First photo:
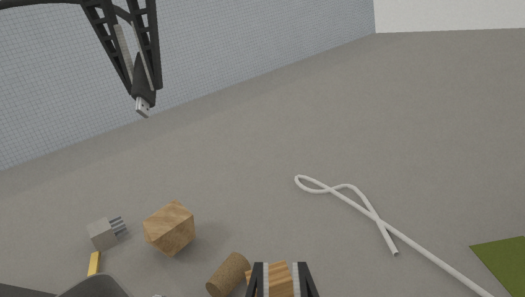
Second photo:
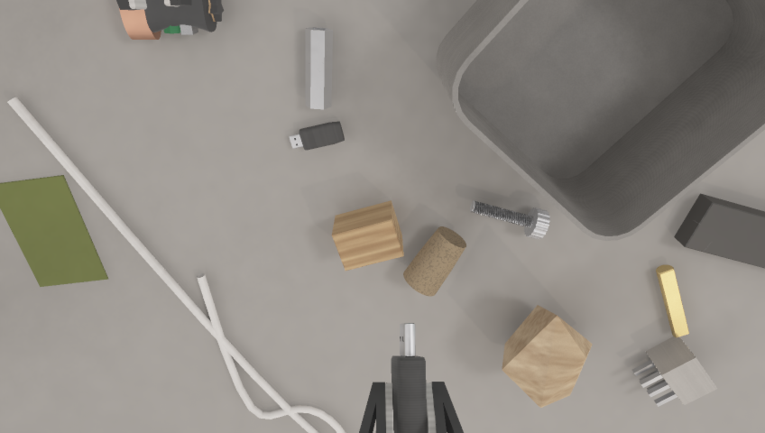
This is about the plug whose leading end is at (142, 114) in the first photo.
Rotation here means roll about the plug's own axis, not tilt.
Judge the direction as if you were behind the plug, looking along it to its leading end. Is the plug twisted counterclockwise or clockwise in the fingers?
Clockwise
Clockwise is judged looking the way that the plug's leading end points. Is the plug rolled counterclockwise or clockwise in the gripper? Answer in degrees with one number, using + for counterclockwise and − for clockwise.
-6.9
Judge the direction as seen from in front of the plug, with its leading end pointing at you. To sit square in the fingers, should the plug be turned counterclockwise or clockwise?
Clockwise
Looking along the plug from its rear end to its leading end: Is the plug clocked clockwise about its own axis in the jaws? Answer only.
Yes
